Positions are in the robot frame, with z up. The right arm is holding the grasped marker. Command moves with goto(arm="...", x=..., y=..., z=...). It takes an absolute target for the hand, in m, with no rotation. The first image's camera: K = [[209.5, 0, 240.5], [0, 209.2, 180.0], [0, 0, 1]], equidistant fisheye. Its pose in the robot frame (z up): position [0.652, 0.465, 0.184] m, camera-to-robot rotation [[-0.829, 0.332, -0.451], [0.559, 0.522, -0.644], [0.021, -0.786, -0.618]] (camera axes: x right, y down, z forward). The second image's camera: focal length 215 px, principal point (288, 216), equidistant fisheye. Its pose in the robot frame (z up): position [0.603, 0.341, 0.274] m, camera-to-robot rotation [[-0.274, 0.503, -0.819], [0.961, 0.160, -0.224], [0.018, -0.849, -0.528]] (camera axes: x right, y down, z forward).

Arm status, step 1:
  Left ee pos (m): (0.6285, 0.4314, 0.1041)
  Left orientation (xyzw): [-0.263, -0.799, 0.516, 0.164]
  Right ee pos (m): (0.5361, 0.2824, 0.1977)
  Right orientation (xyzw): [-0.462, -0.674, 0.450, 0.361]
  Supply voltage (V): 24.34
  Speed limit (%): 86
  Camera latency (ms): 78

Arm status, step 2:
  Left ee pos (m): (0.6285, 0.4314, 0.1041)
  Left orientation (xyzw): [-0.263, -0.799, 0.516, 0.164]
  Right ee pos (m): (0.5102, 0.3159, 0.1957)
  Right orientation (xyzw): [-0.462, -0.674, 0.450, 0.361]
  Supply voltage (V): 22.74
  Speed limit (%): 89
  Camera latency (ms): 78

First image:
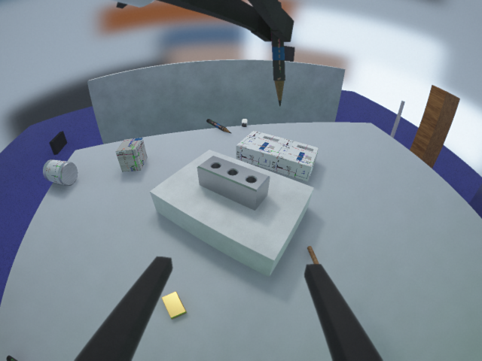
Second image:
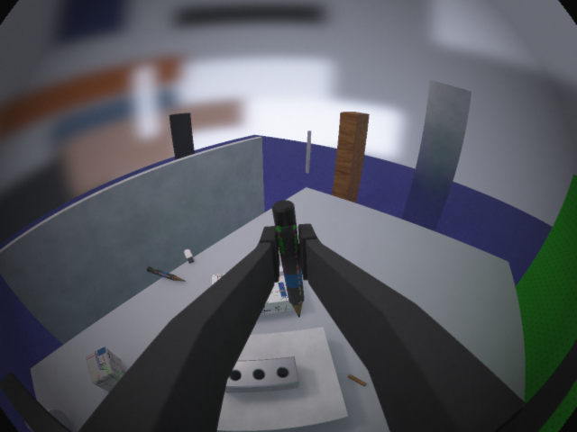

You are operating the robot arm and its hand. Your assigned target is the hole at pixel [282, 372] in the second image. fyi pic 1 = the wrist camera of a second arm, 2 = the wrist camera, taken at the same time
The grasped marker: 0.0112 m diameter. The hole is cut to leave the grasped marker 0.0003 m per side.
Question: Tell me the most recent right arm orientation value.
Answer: [-0.462, -0.674, 0.450, 0.361]

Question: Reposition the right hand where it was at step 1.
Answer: goto(arm="right", x=0.5361, y=0.2824, z=0.1977)

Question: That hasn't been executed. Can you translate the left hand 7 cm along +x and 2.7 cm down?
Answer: goto(arm="left", x=0.6985, y=0.4314, z=0.0771)
